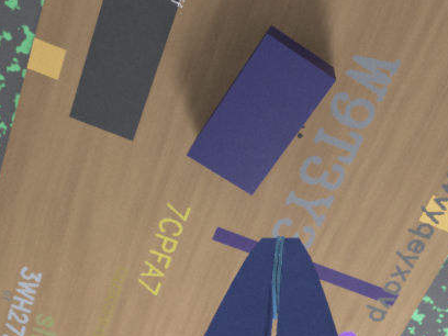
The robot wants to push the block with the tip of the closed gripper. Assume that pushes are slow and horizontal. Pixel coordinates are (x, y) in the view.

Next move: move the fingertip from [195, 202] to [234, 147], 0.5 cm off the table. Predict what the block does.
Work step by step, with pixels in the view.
In the view, it goes mostly up.
The center of mass is at [261, 110]. Projected to the push's height, it's at [262, 105].
The push's line passes through the center of mass.
Pushing up, through the center of mass, slides it with almost no turn.
Answer: It slides along with almost no turn.
